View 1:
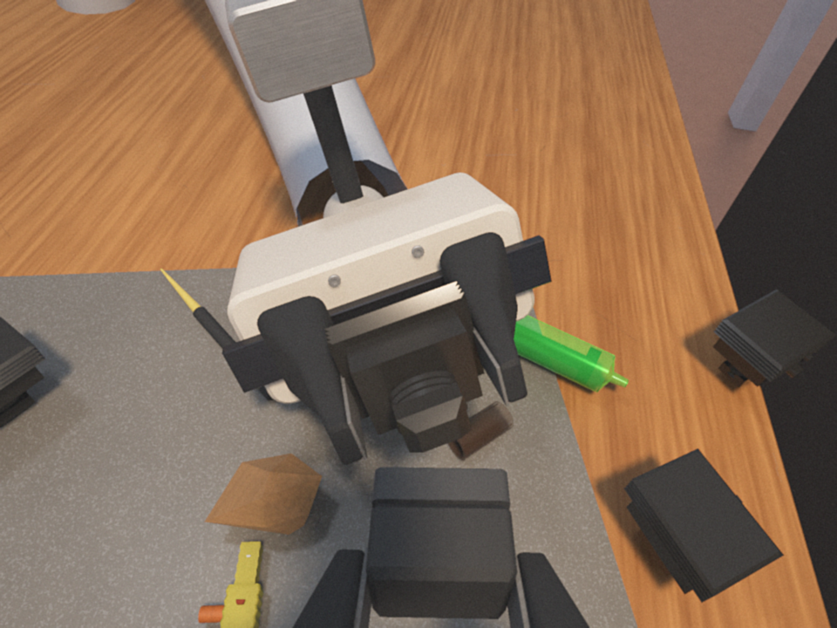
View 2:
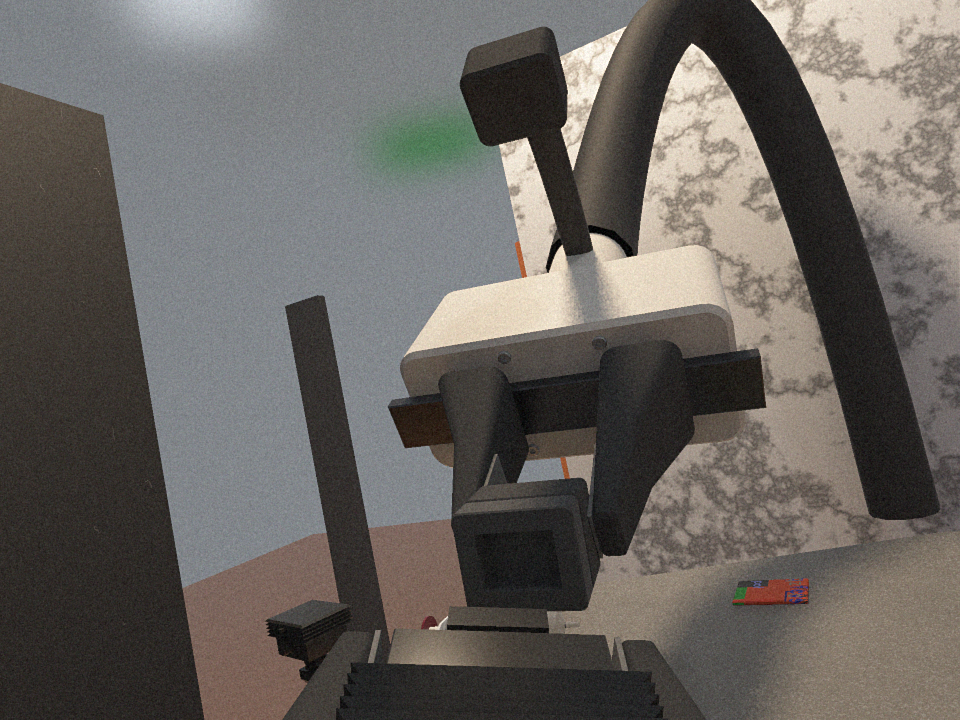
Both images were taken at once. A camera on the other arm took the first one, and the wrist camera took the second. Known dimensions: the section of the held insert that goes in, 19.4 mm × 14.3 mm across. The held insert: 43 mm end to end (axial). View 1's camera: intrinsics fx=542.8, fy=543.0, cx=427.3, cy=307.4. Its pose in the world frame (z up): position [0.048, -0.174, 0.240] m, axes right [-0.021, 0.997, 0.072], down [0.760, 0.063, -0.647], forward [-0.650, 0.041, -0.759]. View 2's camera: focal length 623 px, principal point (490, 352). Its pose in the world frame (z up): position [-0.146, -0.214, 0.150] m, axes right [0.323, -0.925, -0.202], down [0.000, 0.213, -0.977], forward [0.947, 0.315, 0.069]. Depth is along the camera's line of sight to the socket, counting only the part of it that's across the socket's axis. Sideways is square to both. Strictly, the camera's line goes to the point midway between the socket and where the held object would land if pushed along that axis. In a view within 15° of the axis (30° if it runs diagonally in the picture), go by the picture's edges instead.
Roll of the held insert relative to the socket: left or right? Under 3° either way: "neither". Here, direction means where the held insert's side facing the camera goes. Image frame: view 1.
Left

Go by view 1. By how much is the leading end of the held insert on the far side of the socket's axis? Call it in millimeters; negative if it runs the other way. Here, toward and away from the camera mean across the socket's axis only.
5.0

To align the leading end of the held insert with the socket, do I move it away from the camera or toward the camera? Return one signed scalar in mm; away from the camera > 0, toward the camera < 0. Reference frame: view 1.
-5.0

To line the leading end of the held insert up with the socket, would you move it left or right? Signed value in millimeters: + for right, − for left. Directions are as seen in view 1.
0.1

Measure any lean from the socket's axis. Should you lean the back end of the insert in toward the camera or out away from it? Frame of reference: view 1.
toward

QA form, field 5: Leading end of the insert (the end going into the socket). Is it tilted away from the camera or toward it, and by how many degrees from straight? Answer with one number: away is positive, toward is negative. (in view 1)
-9°

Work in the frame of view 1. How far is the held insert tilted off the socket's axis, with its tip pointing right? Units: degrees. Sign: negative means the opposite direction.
16

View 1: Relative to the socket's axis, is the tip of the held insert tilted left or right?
Right
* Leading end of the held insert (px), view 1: (439, 435)
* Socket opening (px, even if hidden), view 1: (439, 494)
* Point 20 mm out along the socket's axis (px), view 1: (439, 425)
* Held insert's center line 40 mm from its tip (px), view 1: (406, 348)
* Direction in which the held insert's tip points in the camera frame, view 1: [0.26, 0.54, -0.80]
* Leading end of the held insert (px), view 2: (496, 626)
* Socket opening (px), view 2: (517, 561)
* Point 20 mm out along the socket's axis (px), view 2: (492, 603)
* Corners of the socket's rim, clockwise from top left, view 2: (473, 534), (552, 529), (562, 590), (484, 592)
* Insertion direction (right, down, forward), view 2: [0.30, -0.11, 0.95]
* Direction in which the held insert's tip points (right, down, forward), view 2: [0.01, -0.21, 0.98]
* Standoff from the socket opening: 20.1 mm
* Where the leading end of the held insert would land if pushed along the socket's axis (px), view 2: (520, 581)
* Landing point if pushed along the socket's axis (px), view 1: (439, 504)

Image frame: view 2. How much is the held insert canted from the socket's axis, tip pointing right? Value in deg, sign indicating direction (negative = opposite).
-18

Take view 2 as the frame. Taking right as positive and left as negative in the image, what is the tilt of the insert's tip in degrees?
-18°
